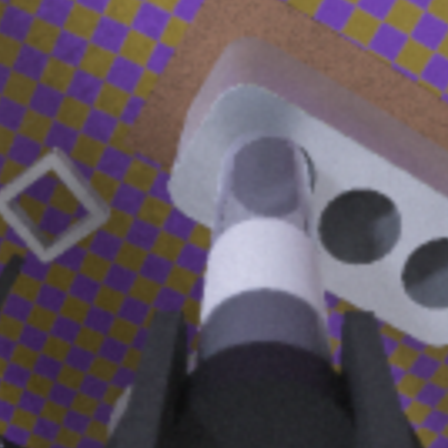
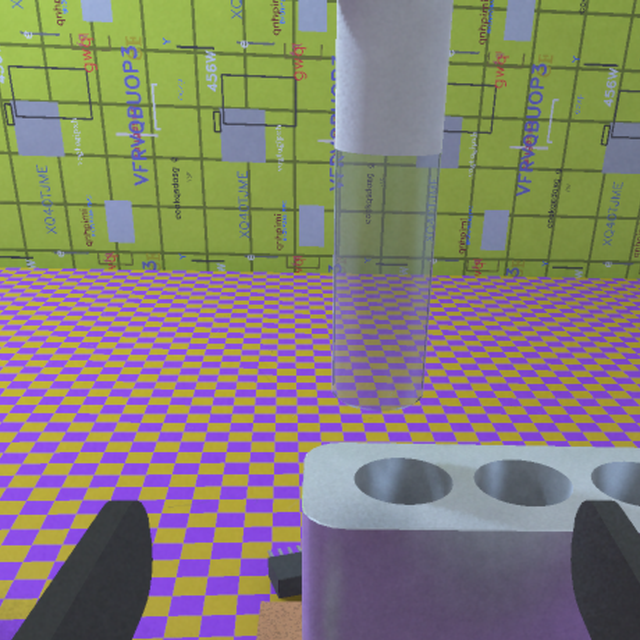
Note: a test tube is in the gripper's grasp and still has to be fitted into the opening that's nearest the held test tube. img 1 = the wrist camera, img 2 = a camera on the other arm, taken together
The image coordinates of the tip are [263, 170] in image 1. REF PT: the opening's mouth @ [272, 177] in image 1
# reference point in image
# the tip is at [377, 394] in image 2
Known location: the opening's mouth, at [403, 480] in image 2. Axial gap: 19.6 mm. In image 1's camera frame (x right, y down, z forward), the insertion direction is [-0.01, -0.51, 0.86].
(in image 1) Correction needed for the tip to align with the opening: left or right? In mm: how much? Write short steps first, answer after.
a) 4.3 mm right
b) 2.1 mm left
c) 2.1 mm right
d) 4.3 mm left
Tip at [263, 170], opening at [272, 177]
Gap along the axis ≈ 19.6 mm
Pushed straight in, it lands at [263, 145]
Its miss has a component of 7.6 px left
Scale that way ≈ 3.59 px/mm
Offset = 7.6 / 3.59 = 2.1 mm
Answer: c
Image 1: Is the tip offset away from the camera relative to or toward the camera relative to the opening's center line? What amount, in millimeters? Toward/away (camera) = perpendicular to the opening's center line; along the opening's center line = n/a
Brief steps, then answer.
Image 1: tip at [263, 170], opening at [272, 177]
Image 2: tip at [377, 394], opening at [403, 480]
Let g be the gap along the axis, d the offset away from image 1's camera, and s the offset to the right in image 1
s ≈ -2.1 mm
In image 1 it looks -2.0 mm out along the axis: 0.37 g + 0.93 d + 0.01 s = -2.0
In image 2 it looks 20.2 mm out along the axis: 0.88 g - 0.36 d + 0.3 s = 20.2
Solving: g = 19.6 mm, d = -9.9 mm
Answer: Toward, 9.9 mm
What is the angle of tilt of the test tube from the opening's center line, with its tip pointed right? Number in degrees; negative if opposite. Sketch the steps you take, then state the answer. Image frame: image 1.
Tip at [263, 170]
50 mm back along its center line: [263, 259]
If it were straight, that would be at [265, 259]
The difference has a component of 1.5 px left
At about 4.97 px/mm, that's 1.5 / 4.97 = 0.3 mm
Its rear end leans asin(0.3 / 50) = 0° that way
Answer: 0
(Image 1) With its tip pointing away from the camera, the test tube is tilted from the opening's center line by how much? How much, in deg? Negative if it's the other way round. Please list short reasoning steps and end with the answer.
Tip at [263, 170]
50 mm back along its center line: [263, 259]
If it were straight, that would be at [265, 259]
The difference has a component of 0.1 px toward the camera
At about 4.42 px/mm, that's 0.1 / 4.42 = 0.0 mm
Its rear end leans asin(0.0 / 50) = 0° that way
Answer: 0
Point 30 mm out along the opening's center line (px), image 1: [273, 221]
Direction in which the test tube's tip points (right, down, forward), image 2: [-0.03, 0.87, 0.50]
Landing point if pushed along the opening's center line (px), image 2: [373, 466]
